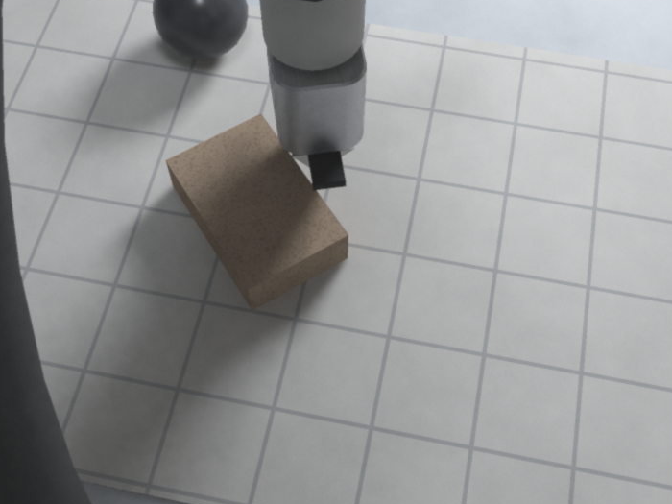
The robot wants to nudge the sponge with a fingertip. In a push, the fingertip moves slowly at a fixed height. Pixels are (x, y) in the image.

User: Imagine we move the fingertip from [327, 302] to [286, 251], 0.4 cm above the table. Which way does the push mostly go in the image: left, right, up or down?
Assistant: up

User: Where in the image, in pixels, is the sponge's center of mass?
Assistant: [256, 209]

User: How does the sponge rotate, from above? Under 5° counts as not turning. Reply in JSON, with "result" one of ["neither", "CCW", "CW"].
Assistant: {"result": "neither"}
